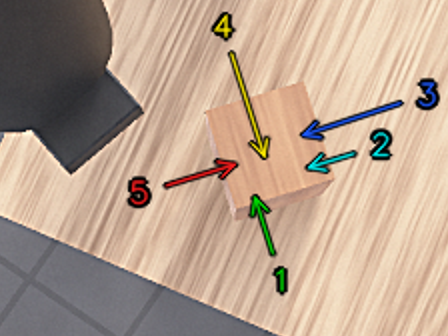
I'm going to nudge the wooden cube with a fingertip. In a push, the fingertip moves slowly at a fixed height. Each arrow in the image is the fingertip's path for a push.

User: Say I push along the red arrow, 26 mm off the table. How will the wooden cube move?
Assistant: It slides along with almost no turn.
